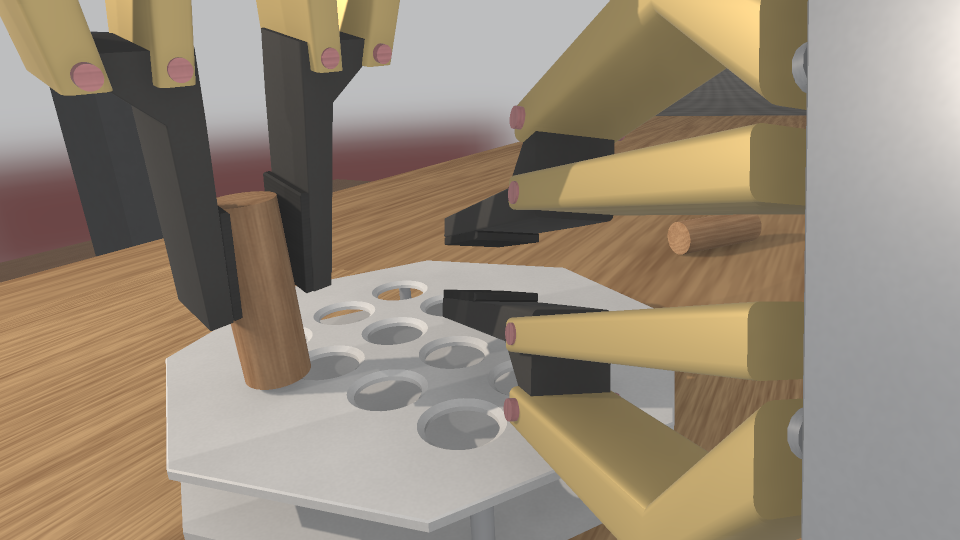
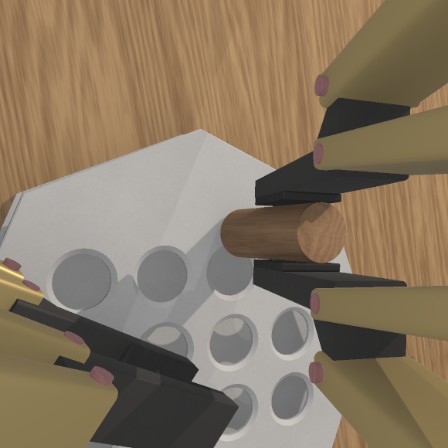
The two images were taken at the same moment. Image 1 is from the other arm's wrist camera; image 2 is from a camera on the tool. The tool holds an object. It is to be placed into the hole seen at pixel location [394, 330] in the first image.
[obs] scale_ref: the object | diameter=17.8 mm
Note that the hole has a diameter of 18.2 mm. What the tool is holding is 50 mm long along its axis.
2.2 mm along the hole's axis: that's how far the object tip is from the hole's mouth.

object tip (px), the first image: (278, 372)
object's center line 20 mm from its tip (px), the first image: (263, 307)
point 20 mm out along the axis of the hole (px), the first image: (389, 273)
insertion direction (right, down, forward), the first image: [0.05, 0.95, 0.32]
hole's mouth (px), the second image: (233, 342)
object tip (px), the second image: (242, 233)
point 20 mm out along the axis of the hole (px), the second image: (260, 355)
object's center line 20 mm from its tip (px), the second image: (270, 233)
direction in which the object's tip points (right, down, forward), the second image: [-0.55, 0.00, 0.84]
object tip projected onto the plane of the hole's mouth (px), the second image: (239, 233)
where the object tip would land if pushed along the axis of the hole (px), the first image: (279, 379)
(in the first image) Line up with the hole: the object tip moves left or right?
right
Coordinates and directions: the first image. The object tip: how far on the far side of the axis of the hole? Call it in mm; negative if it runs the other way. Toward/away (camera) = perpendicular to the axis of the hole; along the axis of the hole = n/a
-20.8
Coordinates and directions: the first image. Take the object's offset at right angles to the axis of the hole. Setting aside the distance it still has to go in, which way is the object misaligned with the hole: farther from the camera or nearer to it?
Nearer
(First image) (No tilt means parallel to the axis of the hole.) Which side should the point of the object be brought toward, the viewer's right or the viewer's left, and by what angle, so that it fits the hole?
The viewer's left, 2°
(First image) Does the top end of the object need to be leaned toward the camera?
No
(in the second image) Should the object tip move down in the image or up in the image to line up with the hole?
down
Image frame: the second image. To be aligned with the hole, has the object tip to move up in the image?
no
